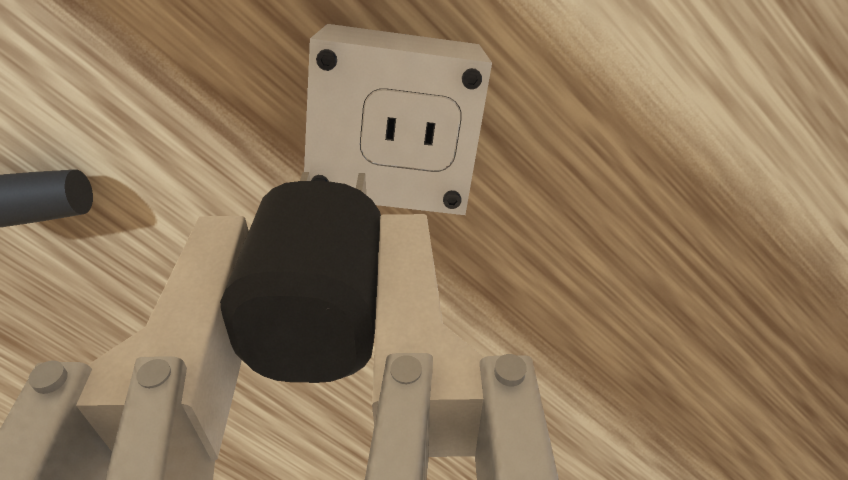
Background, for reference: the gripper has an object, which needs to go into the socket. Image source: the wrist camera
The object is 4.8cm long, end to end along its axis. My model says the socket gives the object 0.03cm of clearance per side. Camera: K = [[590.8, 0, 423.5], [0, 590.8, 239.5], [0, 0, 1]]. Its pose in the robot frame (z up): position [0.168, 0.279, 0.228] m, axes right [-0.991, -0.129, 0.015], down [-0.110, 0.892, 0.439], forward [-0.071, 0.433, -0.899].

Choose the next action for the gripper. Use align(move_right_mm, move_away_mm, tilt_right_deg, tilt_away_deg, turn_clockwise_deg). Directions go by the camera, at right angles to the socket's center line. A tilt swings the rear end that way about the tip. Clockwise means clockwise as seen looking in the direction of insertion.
align(17.4, 1.0, 0, -13, 7)

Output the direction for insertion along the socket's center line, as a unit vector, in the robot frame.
[0.00, 0.00, -1.00]

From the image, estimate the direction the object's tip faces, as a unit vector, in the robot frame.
[-0.01, -0.23, -0.97]

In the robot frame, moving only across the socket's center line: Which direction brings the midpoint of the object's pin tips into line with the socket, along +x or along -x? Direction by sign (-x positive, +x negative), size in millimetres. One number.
17.3

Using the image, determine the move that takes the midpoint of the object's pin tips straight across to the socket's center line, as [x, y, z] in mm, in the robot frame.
[-17.3, 2.2, 0.0]

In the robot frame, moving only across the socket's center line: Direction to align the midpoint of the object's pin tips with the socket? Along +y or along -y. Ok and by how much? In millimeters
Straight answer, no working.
+y, 2.2 mm
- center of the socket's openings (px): [410, 131]
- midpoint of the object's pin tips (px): [335, 183]
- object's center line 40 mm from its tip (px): [304, 308]
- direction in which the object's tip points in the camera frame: [0.02, -0.63, 0.78]
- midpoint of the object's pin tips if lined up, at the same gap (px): [408, 200]
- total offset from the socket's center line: 17.4 mm
